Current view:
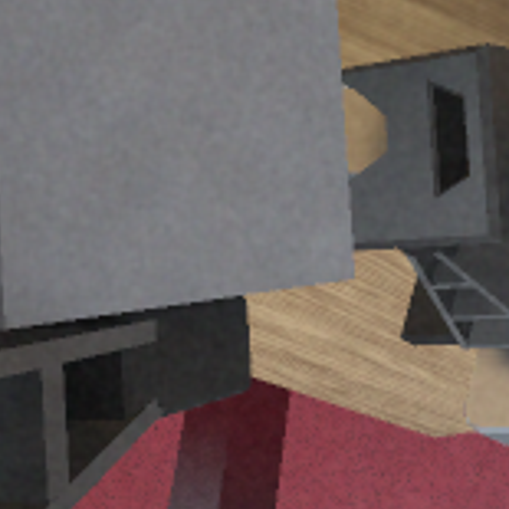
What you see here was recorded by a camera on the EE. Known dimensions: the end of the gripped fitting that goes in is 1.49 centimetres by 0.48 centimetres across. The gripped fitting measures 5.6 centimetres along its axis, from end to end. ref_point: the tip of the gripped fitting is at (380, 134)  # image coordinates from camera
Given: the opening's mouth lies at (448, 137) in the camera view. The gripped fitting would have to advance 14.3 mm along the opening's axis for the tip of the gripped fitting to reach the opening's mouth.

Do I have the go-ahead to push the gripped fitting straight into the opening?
Yes. It's lined up and straight, so slide it straight in.
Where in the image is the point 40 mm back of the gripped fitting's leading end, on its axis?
(88, 121)
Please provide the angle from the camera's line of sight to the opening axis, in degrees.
38°
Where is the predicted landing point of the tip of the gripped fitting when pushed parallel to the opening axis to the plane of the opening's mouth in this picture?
(448, 137)
